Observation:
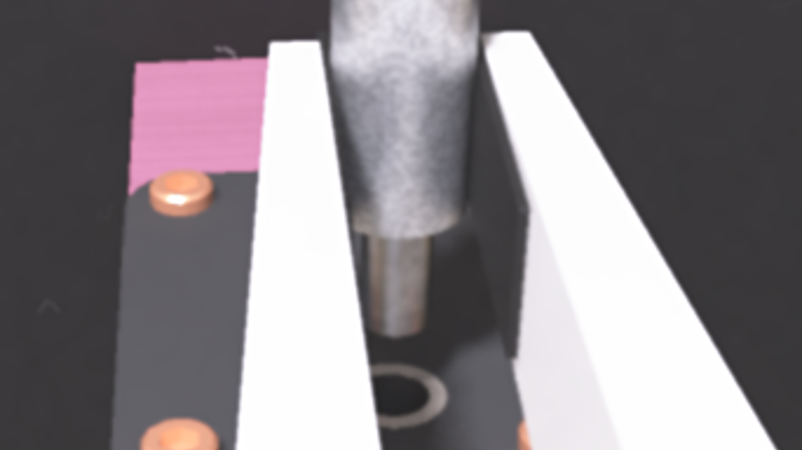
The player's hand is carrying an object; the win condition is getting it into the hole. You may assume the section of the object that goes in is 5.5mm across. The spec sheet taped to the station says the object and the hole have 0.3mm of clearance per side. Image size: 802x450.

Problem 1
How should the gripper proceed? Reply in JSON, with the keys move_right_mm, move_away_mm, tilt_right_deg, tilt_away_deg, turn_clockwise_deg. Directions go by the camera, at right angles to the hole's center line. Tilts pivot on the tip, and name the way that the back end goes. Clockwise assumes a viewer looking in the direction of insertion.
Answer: {"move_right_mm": 0.0, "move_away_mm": 0.0, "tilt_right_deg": 0, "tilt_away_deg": 0, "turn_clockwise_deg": 0}
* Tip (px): (394, 325)
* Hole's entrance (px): (392, 395)
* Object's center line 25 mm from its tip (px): (404, 29)
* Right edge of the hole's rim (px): (430, 396)
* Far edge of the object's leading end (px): (395, 311)
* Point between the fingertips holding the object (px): (394, 98)
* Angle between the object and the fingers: 90 deg
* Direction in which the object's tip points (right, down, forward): [0.07, 0.80, 0.60]
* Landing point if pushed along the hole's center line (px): (392, 395)
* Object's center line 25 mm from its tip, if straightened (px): (405, 29)
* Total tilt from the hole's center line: 0 deg
